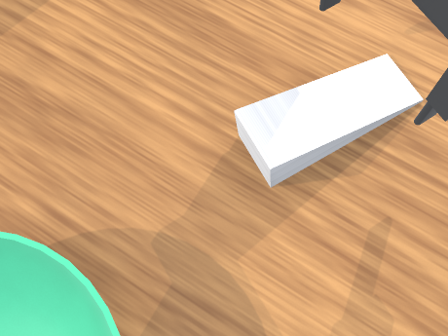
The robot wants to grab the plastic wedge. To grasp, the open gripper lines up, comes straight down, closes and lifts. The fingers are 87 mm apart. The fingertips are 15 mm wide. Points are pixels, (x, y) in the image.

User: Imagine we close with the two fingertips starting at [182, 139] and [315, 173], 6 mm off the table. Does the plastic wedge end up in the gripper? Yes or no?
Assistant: No
